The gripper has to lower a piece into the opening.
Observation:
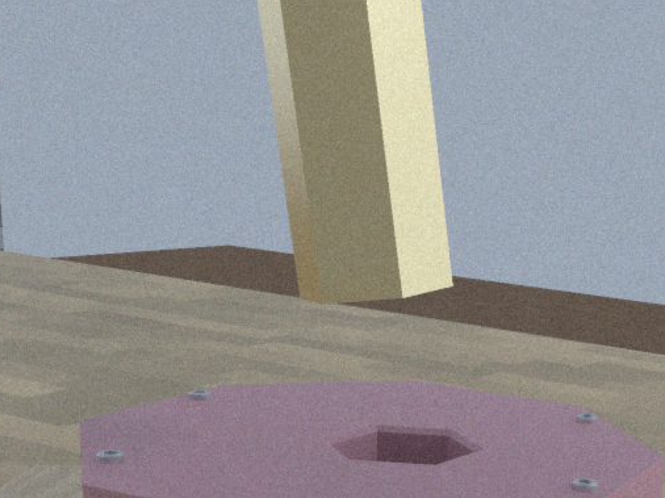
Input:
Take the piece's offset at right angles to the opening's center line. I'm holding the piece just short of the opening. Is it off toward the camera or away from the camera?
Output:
It's off toward the camera.

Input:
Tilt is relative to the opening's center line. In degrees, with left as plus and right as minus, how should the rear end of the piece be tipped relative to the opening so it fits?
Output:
-8°

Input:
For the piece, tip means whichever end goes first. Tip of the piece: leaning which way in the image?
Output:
Right

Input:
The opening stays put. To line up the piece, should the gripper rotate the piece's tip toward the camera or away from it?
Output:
Rotate the tip 2° away from the camera.

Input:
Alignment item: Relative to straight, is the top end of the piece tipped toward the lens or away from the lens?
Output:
The top end is tipped 2° away from the lens.

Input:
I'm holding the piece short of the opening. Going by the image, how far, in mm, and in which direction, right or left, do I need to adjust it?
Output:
5.1 mm, right

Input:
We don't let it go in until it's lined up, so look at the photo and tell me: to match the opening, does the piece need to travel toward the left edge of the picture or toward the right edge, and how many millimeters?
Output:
Toward the right edge, 5.1 mm
